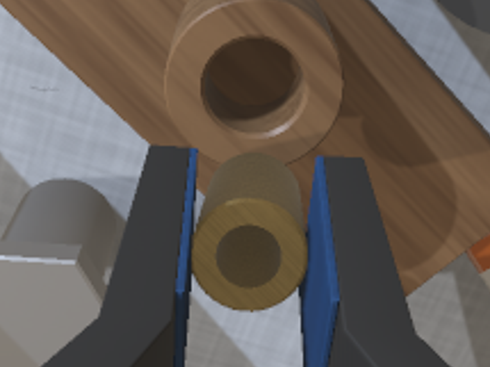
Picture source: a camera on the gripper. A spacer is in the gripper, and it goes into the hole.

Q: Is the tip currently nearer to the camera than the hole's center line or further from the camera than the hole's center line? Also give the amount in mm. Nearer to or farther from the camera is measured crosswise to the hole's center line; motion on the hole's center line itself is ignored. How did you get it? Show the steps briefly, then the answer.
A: Tip at (253, 198), hole at (254, 88)
Gap along the axis ≈ 3.6 mm
Pushed straight in, it lands at (253, 188)
Its miss has a component of 100.3 px further from the camera
Scale that way ≈ 6.0 px/mm
Offset = 100.3 / 6.0 = 16.7 mm
=> 16.7 mm further
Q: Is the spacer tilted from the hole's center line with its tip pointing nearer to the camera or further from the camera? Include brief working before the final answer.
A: If it were straight, the spacer would be seen about 25° from end-on
It's seen about 14° from end-on
Its tail end leans 25 - 14 = 11° nearer to the camera, so its tip points further from the camera
=> further
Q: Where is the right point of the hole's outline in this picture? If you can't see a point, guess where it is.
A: (304, 86)
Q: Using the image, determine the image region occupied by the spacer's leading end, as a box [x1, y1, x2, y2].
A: [207, 152, 300, 243]
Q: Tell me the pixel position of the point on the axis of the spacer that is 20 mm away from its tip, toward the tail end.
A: (250, 233)
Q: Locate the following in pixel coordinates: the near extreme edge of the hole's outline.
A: (252, 39)
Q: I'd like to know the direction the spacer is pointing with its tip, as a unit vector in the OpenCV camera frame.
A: [0.02, -0.20, 0.98]
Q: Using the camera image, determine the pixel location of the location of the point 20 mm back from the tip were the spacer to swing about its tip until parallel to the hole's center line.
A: (256, 261)
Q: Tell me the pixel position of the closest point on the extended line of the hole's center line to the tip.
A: (255, 95)
